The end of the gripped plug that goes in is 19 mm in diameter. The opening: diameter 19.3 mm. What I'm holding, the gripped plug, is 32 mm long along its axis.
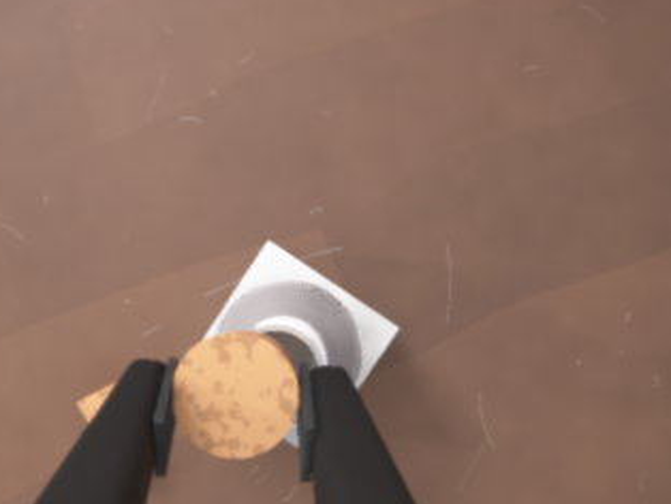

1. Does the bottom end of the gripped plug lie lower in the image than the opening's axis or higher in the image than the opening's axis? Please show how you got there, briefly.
Leading end at [253, 374], opening at [275, 373]
Gap along the axis ≈ 22.2 mm
Pushed straight in, it lands at [262, 364]
Its miss has a component of 9.2 px up in the image
Scale that way ≈ 4.46 px/mm
Offset = 9.2 / 4.46 = 2.1 mm
=> Higher

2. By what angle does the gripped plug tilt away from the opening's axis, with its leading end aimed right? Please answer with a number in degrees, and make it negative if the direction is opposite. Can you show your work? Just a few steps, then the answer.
Leading end at [253, 374]
30 mm back along its center line: [235, 394]
If it were straight, that would be at [235, 394]
The difference has a component of 0.2 px left
At about 6.25 px/mm, that's 0.2 / 6.25 = 0.0 mm
Its rear end leans asin(0.0 / 30) = 0° that way
=> 0

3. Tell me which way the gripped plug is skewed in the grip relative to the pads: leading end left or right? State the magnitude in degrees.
5 degrees right

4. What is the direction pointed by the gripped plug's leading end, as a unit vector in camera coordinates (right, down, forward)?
[0.11, -0.02, 0.99]

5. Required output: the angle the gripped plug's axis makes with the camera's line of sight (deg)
8
